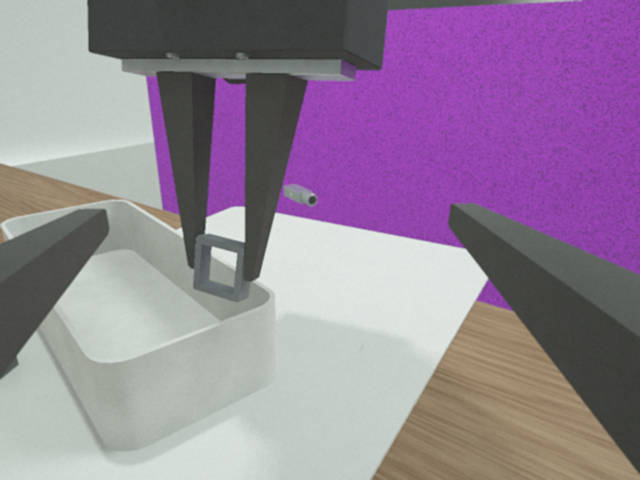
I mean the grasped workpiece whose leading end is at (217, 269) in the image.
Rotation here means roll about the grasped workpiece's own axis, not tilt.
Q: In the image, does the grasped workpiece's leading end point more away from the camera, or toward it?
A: Toward

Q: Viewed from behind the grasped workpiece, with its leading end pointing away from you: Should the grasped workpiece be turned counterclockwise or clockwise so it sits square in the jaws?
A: Clockwise

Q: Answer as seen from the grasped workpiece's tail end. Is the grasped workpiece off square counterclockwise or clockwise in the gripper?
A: Counterclockwise
